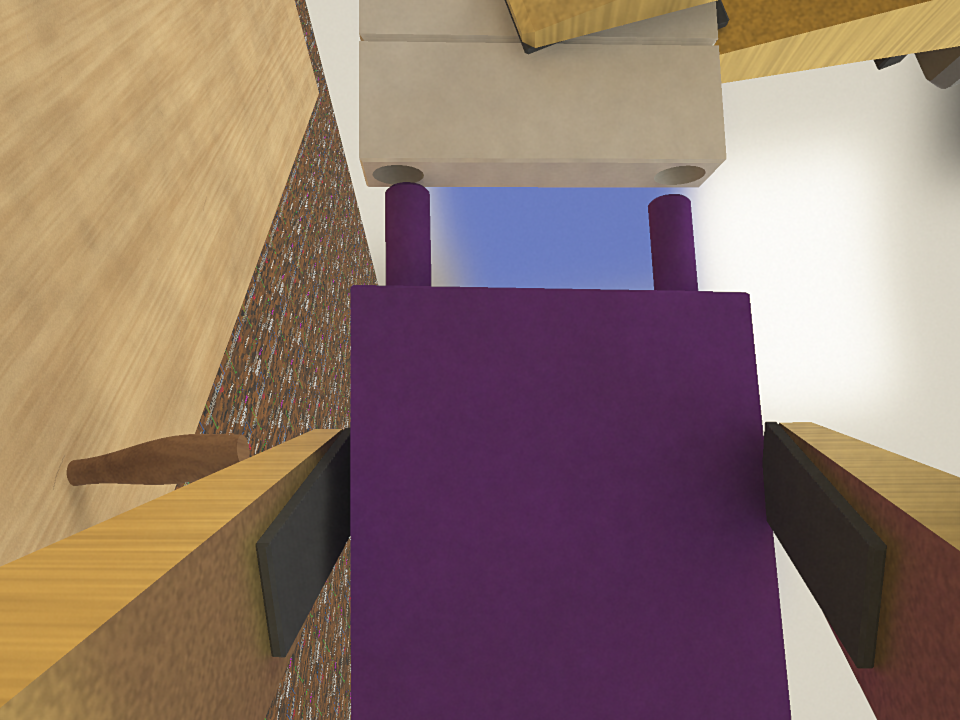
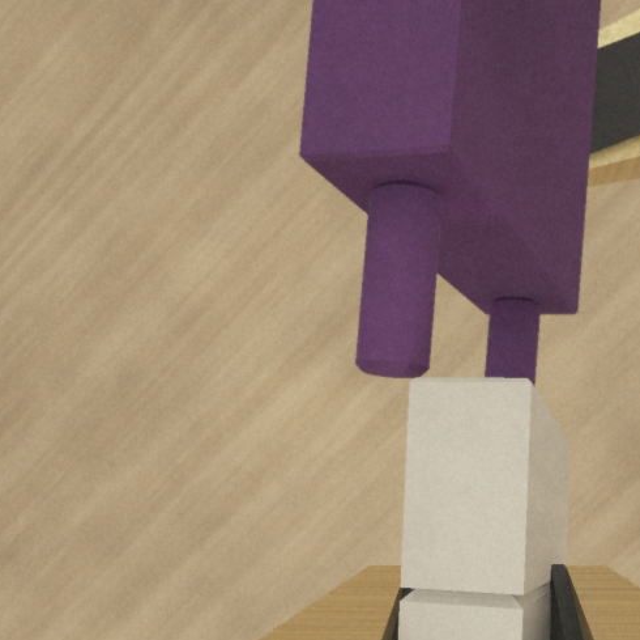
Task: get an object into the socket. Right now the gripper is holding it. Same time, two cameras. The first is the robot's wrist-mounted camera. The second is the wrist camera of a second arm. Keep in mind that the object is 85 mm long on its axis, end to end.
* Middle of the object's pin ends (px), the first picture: (542, 195)
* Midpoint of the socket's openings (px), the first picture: (540, 175)
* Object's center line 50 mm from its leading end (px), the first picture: (559, 547)
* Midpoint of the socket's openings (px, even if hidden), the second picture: (508, 416)
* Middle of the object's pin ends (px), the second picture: (459, 405)
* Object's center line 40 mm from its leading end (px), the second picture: (489, 30)
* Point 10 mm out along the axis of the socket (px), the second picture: (512, 321)
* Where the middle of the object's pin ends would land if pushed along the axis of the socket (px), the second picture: (459, 414)
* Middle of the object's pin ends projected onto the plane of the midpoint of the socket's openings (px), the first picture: (542, 188)

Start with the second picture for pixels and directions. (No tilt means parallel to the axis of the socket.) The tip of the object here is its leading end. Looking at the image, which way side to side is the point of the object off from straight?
Left

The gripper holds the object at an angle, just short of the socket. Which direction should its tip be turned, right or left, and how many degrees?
Right, 2 degrees

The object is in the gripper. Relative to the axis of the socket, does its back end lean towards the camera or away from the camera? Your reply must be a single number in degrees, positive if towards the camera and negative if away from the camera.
1

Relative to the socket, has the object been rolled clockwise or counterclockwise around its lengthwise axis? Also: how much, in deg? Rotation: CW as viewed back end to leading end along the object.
Clockwise, 7 degrees

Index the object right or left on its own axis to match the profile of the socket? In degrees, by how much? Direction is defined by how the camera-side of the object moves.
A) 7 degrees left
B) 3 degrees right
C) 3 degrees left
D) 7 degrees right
D

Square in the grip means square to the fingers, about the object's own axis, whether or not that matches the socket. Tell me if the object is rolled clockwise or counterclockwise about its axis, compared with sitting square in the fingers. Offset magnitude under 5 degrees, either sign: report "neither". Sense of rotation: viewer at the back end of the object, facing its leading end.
Clockwise
